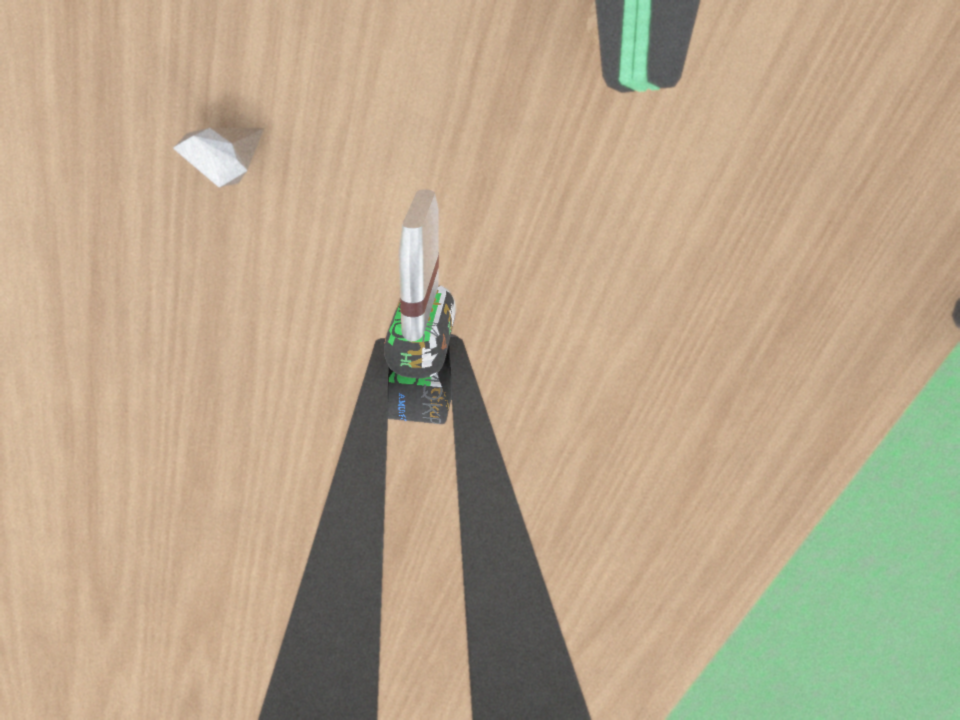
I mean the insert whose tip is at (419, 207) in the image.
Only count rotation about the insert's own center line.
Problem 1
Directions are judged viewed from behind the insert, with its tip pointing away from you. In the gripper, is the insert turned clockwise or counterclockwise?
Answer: Counterclockwise
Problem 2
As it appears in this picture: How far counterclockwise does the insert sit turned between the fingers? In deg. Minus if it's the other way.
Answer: -11
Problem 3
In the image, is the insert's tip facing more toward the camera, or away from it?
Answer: Toward
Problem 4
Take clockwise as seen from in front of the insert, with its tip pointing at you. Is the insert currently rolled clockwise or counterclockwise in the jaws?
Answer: Clockwise
